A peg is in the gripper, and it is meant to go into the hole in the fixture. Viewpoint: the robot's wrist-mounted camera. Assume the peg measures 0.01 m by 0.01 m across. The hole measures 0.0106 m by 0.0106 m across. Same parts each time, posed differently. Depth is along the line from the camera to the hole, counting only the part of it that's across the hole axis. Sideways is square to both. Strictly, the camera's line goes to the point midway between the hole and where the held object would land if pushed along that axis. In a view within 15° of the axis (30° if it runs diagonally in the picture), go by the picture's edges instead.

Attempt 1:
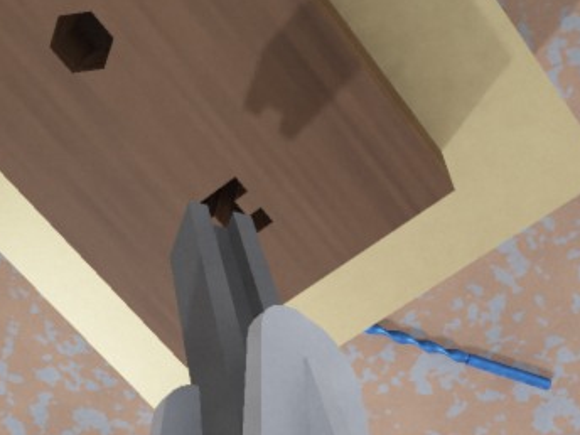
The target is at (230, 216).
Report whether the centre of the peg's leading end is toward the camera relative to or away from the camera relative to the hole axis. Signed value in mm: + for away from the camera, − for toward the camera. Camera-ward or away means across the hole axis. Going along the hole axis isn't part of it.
-4
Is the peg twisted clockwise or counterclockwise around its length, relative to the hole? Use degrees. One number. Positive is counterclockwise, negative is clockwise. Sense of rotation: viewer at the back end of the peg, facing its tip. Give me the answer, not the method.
+32
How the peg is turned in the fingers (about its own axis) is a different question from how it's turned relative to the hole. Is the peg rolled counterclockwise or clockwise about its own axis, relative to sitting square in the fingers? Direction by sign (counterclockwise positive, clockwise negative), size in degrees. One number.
+22
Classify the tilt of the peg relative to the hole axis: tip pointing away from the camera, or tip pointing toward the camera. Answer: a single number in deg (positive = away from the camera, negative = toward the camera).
-1
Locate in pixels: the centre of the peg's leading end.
(210, 236)
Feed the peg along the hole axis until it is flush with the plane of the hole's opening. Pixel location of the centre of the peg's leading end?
(221, 192)
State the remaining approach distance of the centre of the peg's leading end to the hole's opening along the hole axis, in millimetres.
19 mm

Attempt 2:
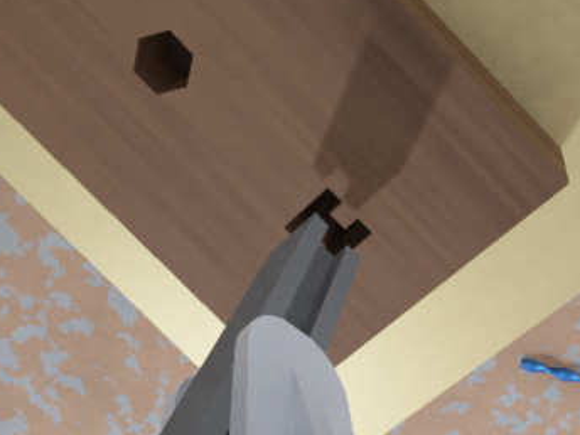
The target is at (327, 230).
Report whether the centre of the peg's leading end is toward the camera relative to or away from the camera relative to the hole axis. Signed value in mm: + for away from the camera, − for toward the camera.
0
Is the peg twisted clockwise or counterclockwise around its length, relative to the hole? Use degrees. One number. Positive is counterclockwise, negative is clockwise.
0
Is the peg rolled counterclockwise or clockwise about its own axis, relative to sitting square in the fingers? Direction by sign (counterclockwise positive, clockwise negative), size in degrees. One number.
0
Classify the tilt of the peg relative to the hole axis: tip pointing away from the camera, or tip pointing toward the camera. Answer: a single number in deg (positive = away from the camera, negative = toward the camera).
0
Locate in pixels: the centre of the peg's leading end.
(315, 255)
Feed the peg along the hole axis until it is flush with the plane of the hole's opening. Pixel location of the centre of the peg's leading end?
(327, 230)
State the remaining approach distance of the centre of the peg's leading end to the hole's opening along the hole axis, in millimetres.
11 mm

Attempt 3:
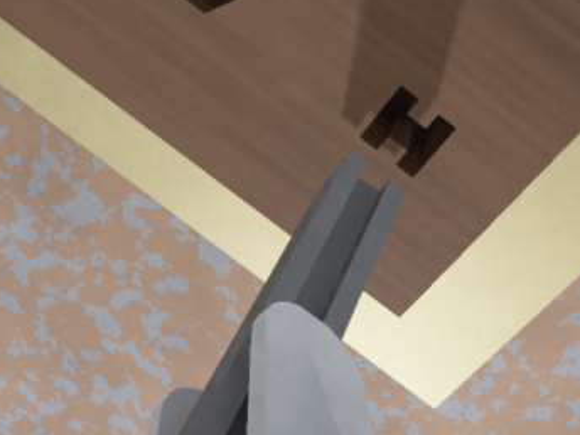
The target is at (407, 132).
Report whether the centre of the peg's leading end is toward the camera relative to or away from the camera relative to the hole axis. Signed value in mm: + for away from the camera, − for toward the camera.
+8
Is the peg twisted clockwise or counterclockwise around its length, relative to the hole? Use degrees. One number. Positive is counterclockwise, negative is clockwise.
+2
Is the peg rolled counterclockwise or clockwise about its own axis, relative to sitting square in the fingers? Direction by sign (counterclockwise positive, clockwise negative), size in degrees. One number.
+11
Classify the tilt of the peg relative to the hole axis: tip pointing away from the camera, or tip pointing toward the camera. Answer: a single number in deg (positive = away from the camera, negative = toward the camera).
-10
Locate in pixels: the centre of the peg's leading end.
(359, 192)
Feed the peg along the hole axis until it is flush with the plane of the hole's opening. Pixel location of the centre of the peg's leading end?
(371, 167)
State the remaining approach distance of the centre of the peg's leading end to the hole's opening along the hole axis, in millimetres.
10 mm

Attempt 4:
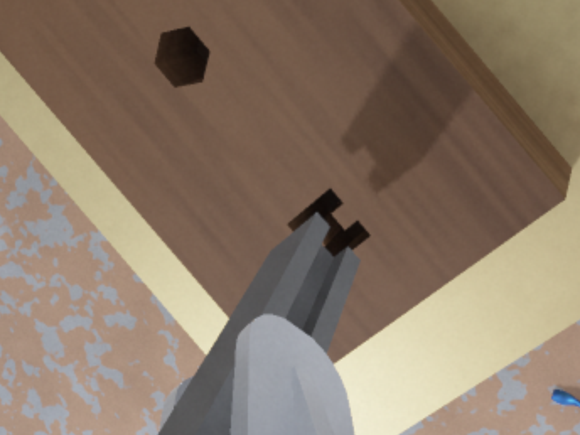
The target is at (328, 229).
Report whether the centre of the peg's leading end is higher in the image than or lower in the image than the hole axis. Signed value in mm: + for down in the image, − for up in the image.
-1
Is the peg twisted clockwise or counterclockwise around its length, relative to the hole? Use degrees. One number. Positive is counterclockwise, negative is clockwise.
0
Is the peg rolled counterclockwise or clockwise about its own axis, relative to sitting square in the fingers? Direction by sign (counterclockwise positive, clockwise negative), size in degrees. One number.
-2
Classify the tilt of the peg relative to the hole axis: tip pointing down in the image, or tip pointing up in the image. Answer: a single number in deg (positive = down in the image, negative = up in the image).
-2
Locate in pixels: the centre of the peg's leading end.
(315, 255)
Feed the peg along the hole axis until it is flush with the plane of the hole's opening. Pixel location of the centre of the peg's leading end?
(340, 227)
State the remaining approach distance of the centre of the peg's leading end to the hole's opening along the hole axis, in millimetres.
15 mm

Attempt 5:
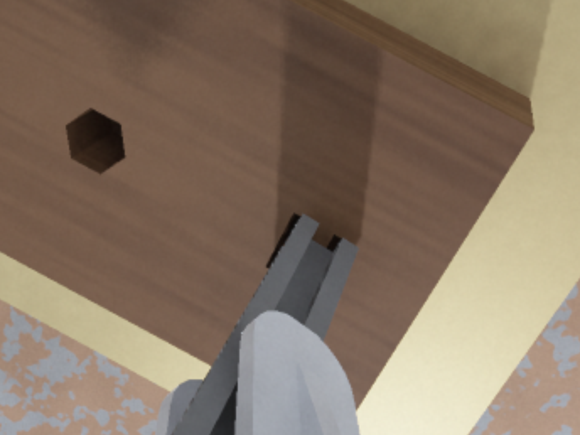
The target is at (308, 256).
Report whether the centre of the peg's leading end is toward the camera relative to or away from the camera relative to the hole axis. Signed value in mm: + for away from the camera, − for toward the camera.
-1
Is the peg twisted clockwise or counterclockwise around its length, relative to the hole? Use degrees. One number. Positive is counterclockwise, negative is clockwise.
-4
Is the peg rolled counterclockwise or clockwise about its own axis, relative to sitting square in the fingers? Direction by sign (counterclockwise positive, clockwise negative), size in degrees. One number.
+15
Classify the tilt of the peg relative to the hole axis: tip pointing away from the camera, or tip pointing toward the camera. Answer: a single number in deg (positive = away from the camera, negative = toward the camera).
0
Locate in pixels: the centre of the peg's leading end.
(314, 255)
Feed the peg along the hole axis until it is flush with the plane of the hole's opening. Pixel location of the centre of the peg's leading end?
(316, 252)
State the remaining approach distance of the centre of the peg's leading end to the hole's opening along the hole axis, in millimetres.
1 mm

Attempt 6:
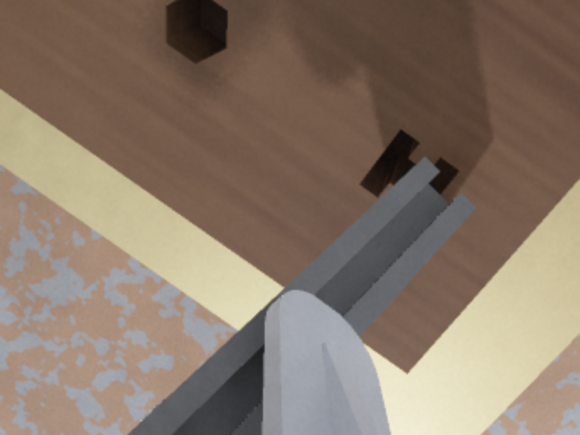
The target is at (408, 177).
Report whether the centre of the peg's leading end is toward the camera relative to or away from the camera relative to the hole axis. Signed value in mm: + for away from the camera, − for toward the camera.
+1
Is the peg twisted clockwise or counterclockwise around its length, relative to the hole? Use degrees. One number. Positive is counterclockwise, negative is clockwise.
-5
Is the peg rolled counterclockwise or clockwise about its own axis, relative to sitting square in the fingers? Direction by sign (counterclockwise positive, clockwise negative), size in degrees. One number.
+4
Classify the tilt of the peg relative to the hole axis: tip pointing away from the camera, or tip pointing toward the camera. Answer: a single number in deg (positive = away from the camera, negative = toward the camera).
-17
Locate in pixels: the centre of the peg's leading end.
(430, 201)
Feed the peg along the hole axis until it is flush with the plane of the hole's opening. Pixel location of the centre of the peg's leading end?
(432, 191)
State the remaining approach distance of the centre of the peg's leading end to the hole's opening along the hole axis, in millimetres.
5 mm

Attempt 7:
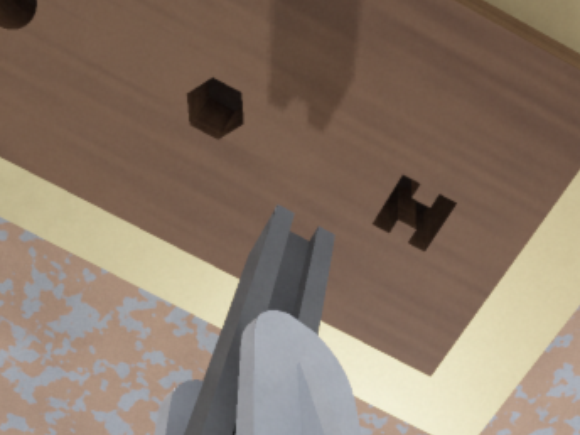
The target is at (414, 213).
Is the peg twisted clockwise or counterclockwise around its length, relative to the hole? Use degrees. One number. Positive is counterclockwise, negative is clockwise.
-1
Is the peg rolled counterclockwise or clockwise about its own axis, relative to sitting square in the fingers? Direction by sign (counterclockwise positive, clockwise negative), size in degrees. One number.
+16
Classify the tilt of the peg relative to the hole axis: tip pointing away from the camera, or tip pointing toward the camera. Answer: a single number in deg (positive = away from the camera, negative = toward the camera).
0
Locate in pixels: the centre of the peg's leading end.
(291, 245)
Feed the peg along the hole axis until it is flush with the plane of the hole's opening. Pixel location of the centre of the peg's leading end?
(303, 201)
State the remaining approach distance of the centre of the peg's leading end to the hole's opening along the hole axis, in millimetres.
19 mm

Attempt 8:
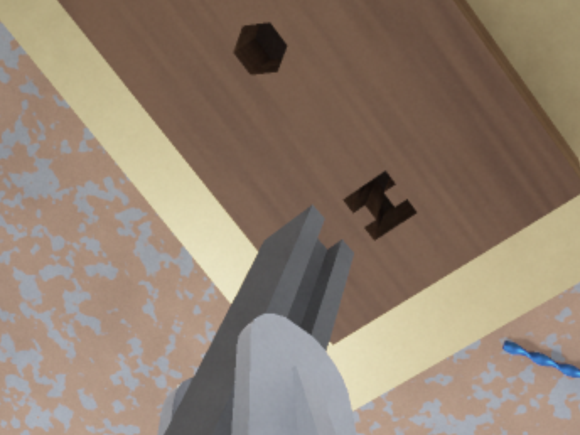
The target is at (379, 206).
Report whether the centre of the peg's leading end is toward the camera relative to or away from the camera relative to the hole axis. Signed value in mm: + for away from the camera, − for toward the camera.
-4
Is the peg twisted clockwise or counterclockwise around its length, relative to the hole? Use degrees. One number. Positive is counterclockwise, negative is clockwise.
+2
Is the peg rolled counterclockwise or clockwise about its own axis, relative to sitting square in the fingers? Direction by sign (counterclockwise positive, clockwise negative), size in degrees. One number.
-5
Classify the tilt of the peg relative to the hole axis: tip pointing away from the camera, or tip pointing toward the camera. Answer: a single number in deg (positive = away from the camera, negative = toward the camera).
-1
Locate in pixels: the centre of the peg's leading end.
(308, 246)
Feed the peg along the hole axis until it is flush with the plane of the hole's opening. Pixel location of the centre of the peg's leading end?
(348, 170)
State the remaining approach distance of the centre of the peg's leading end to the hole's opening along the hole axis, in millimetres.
41 mm
